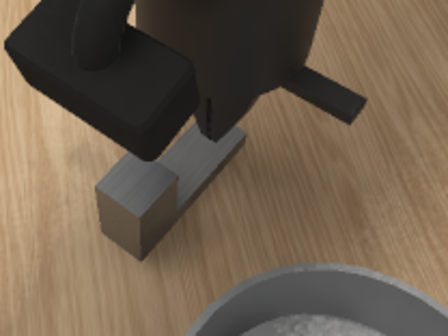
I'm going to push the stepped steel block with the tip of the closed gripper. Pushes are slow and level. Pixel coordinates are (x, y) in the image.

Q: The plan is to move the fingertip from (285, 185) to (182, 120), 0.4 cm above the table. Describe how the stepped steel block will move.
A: It slides, and turns counterclockwise by about 35° (seen from above).

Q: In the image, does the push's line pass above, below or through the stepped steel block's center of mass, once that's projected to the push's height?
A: Above it

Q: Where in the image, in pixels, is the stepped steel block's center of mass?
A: (158, 189)

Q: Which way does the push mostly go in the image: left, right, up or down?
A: left
